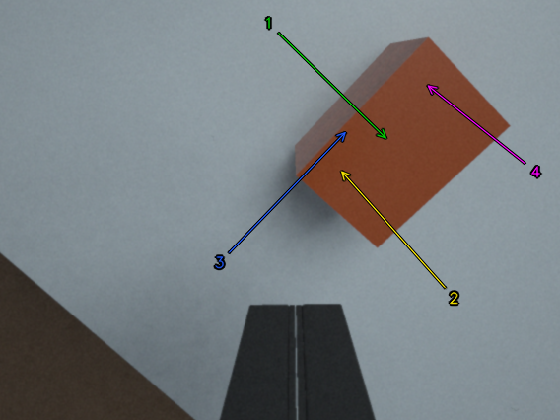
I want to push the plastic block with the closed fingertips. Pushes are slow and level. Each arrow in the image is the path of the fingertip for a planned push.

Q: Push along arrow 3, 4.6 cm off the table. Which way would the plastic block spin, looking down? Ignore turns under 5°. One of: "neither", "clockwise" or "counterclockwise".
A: clockwise
